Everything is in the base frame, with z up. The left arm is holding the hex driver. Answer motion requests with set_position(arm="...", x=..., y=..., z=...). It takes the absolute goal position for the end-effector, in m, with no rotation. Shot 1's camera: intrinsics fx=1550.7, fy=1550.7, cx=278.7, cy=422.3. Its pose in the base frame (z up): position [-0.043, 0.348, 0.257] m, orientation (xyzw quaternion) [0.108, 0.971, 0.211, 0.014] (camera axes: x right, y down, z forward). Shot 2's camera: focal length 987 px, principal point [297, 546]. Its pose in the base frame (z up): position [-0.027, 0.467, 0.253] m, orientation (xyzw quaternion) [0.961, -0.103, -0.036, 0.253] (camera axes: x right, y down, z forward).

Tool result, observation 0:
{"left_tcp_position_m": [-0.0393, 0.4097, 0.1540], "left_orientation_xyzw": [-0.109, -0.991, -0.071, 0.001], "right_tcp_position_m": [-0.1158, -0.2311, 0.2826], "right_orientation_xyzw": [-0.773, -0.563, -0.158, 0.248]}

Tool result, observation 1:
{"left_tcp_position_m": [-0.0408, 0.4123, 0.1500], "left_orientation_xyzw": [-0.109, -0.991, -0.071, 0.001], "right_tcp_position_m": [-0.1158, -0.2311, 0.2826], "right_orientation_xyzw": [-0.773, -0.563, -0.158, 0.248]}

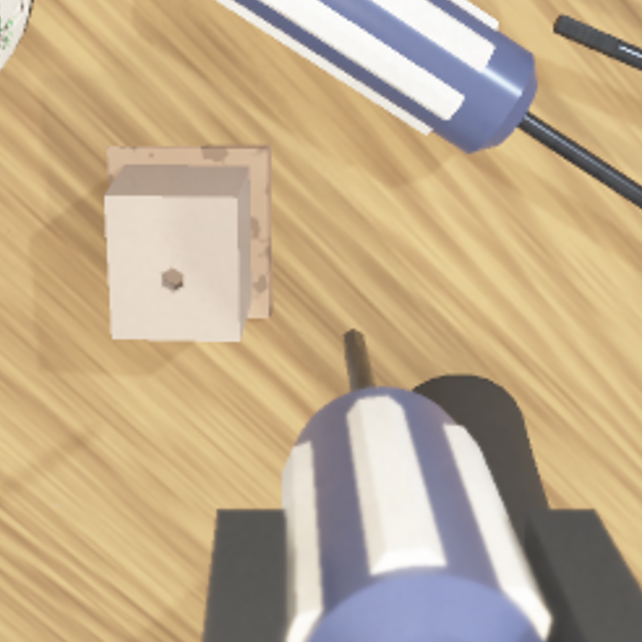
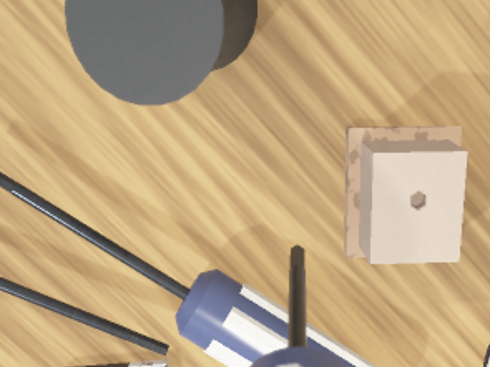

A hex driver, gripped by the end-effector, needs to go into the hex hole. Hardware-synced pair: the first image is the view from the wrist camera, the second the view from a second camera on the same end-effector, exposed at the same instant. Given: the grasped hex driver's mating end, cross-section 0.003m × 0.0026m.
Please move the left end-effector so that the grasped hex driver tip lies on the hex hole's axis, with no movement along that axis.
set_position(arm="left", x=-0.0118, y=0.4093, z=0.1470)
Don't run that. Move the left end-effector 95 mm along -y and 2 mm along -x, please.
set_position(arm="left", x=-0.0428, y=0.3173, z=0.1500)
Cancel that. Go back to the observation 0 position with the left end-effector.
set_position(arm="left", x=-0.0393, y=0.4097, z=0.1540)
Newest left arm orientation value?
[-0.109, -0.991, -0.071, 0.001]
